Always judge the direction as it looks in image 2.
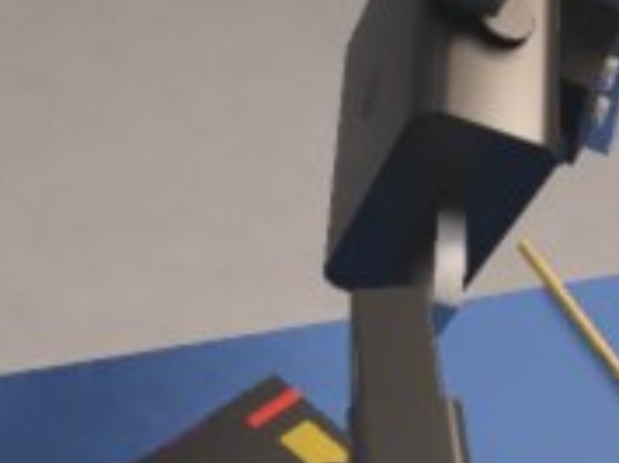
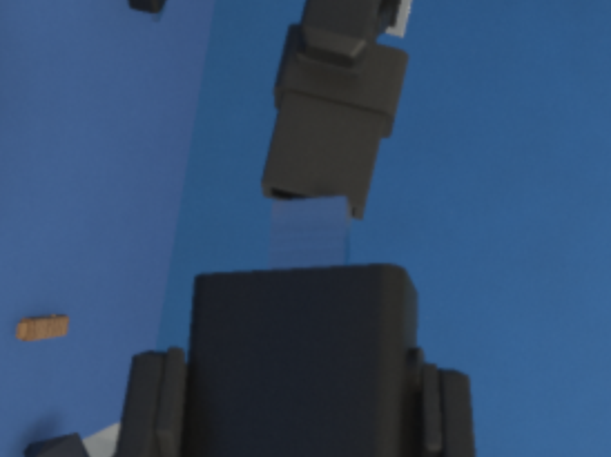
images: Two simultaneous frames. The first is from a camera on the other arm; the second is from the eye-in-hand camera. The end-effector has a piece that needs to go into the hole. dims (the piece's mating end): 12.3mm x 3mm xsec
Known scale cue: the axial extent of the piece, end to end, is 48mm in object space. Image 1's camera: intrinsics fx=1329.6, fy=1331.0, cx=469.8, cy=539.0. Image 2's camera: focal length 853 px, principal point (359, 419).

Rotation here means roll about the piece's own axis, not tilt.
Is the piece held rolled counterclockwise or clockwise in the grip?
Counterclockwise
